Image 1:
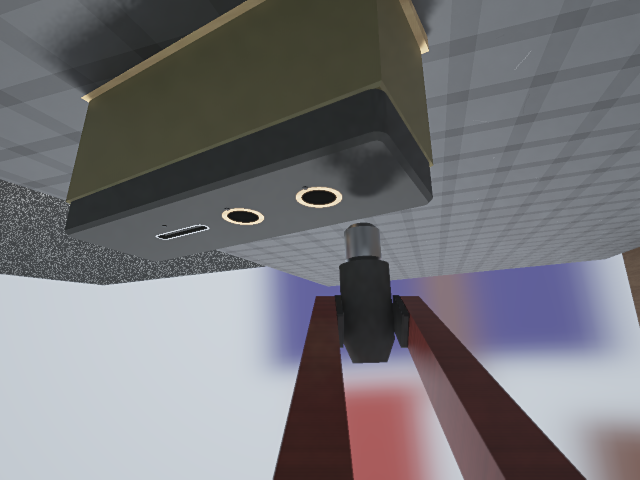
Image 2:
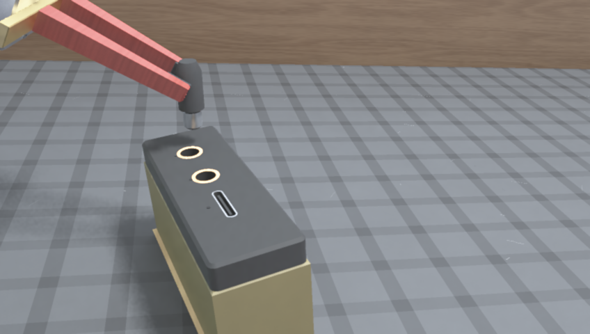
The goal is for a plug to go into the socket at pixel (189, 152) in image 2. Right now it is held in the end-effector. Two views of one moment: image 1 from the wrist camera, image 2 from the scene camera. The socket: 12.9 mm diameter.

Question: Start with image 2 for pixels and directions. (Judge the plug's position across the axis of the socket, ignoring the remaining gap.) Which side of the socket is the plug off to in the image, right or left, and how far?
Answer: Right, 4.8 mm
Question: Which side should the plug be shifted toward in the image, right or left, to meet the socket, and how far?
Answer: Left, 4.8 mm
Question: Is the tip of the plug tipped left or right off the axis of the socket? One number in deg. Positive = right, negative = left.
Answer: -3
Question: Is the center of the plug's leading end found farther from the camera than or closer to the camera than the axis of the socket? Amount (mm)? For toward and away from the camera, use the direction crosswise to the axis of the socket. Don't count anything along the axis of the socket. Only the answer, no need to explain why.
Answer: farther, 14.1 mm
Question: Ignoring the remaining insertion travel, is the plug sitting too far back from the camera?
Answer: Yes.
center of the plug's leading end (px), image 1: (361, 226)
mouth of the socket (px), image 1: (319, 197)
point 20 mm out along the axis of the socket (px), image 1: (318, 250)
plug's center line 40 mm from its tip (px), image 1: (368, 344)
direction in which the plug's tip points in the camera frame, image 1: [-0.03, -0.96, 0.29]
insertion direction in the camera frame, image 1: [0.00, -0.94, 0.33]
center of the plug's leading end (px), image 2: (193, 127)
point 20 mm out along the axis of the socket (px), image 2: (185, 124)
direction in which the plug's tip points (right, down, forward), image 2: [0.00, 0.89, 0.46]
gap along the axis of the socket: 11.1 mm
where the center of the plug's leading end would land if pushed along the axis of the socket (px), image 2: (195, 142)
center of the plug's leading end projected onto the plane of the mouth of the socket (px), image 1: (360, 197)
